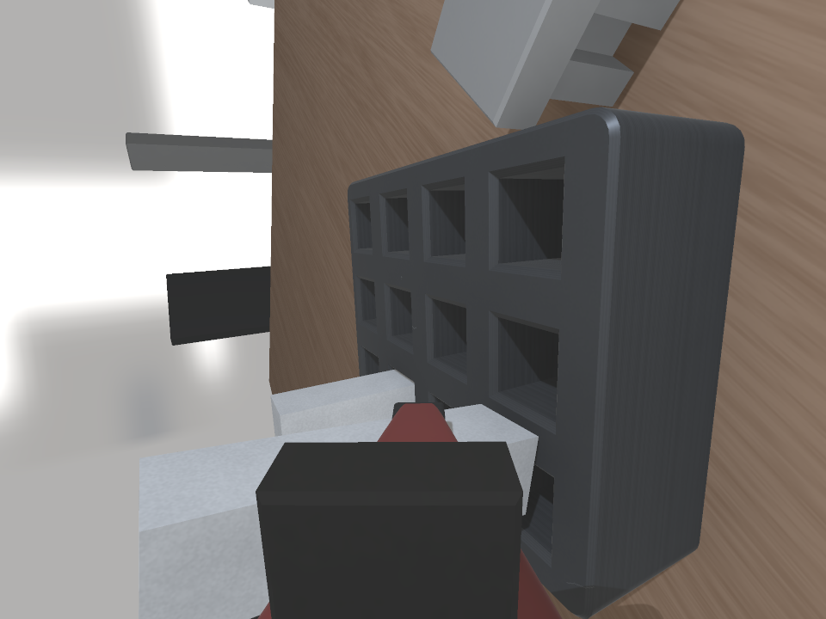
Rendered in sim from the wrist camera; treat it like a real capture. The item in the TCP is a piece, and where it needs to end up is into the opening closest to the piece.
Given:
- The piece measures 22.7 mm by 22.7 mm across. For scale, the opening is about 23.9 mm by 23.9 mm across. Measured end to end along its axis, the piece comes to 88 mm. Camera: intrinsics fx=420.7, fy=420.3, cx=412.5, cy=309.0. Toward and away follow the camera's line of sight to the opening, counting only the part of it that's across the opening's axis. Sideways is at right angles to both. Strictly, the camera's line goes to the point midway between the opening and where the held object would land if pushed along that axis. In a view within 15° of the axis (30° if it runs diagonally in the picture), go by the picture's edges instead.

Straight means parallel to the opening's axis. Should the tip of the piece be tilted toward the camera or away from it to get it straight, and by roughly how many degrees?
Toward the camera, 10°

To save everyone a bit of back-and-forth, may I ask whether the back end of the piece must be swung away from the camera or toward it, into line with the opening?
Away

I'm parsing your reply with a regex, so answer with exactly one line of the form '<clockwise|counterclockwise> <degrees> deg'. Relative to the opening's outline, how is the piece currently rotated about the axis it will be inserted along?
clockwise 2 deg

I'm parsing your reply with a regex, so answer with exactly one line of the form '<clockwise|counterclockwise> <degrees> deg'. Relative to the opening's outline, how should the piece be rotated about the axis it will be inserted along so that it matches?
counterclockwise 2 deg

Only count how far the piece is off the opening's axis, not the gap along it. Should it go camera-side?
No.

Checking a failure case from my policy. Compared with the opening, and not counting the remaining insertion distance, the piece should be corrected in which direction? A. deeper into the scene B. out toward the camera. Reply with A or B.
A

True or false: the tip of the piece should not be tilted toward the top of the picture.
False

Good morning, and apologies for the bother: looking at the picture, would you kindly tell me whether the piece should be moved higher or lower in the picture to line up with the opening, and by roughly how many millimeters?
Lower, by 11 mm

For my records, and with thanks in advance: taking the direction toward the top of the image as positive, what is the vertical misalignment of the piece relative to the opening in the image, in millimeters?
+11 mm
